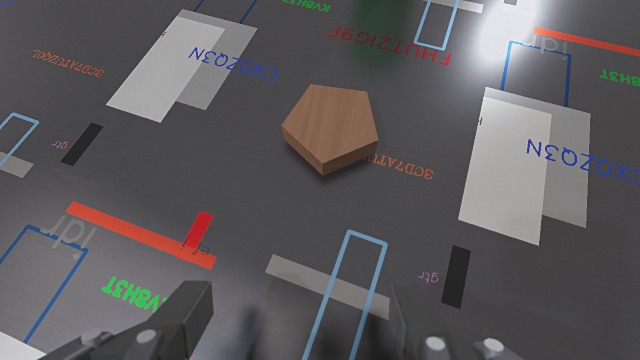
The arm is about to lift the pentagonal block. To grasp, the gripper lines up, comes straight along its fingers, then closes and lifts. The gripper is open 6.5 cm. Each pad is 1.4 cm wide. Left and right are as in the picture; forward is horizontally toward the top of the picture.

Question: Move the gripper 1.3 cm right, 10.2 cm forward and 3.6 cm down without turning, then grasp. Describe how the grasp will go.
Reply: It's held firmly, and lifts cleanly.

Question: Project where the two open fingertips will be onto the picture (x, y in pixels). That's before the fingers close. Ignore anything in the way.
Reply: (275, 125) and (385, 126)

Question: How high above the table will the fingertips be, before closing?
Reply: 1.0 cm
